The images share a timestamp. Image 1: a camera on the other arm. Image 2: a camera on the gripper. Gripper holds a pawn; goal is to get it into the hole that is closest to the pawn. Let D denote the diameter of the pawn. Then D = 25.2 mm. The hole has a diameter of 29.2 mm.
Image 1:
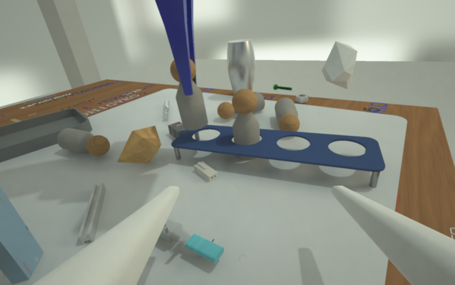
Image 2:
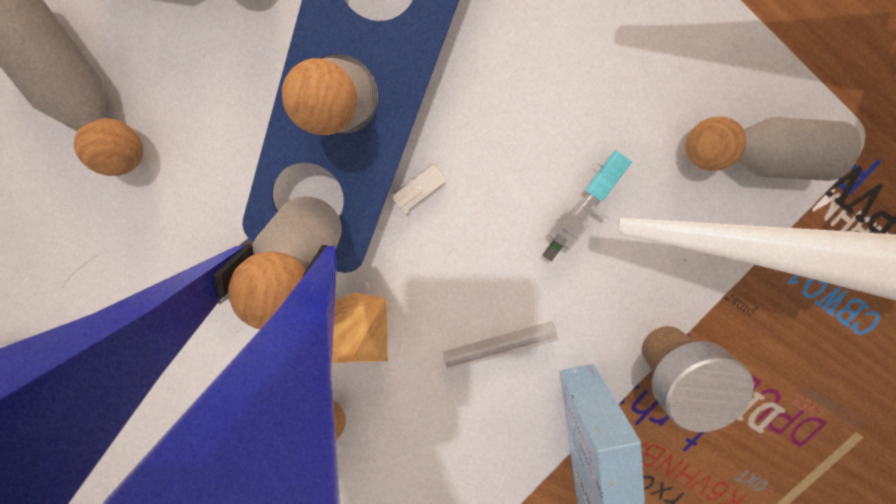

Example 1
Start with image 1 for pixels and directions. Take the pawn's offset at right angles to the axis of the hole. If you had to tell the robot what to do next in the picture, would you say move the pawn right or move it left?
I'd say move it right.

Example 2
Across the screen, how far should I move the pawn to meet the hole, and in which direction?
9 mm to the right

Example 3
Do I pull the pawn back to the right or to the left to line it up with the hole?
right

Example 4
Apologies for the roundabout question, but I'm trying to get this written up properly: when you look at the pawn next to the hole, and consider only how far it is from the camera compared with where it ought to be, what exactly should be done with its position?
Move it farther from the camera

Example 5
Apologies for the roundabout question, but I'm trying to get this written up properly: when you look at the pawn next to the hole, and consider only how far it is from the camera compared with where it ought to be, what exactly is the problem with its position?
It's too close to the camera

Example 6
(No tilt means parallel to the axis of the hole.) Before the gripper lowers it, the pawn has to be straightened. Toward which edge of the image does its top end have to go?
Right

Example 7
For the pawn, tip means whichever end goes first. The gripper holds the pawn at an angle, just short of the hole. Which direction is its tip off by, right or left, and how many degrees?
Right, 3 degrees
